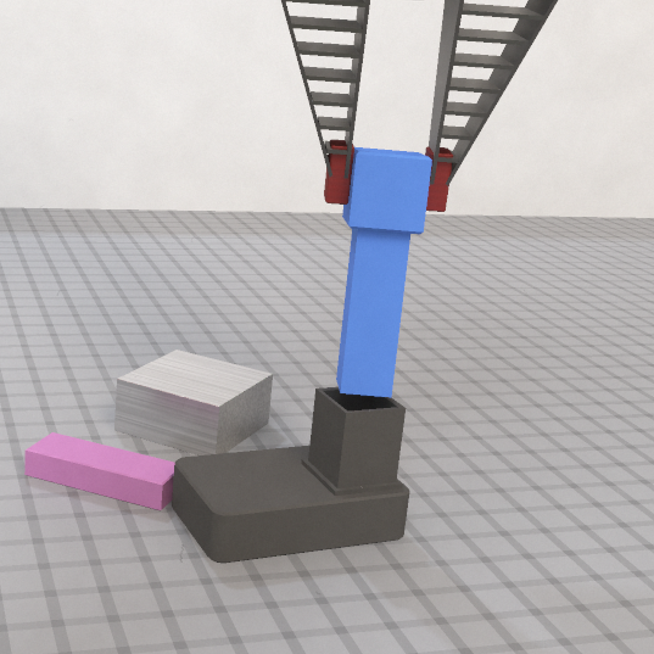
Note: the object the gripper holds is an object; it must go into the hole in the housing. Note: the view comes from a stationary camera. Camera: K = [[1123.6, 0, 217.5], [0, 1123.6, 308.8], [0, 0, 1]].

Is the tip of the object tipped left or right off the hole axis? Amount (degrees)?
0°
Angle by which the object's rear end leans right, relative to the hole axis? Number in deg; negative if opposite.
0
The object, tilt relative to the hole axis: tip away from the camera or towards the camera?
Towards
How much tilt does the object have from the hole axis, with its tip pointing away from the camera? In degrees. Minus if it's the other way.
-5
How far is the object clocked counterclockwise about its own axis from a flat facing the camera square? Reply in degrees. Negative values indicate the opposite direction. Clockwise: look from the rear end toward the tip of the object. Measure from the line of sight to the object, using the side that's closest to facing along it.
8
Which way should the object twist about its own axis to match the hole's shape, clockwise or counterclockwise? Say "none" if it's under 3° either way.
Counterclockwise
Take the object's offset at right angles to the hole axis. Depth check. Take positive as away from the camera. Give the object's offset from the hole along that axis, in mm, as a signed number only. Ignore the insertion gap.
+4.3
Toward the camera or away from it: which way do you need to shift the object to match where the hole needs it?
Toward
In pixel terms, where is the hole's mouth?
[360, 398]
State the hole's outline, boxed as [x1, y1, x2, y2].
[322, 386, 399, 410]
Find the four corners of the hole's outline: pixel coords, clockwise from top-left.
[322, 389], [371, 386], [399, 406], [348, 410]
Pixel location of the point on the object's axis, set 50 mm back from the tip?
[377, 265]
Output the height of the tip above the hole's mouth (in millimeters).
2.7 mm
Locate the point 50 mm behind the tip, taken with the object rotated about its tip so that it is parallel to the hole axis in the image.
[377, 267]
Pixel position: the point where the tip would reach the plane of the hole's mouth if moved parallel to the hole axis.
[362, 394]
